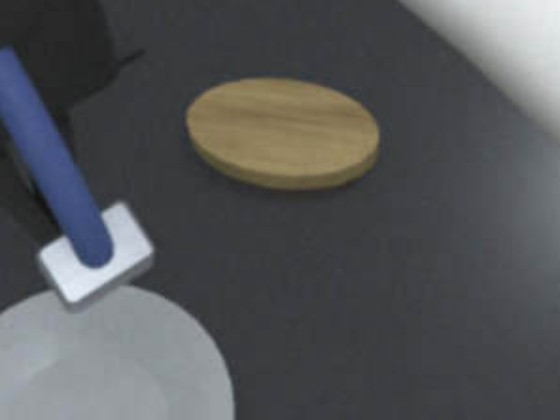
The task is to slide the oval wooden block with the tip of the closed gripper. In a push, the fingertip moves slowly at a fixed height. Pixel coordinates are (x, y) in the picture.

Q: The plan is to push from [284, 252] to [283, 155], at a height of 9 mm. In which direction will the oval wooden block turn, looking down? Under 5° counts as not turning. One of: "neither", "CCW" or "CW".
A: neither

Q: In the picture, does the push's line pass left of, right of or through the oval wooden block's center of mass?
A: Through it

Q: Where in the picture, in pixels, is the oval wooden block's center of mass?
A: [282, 132]
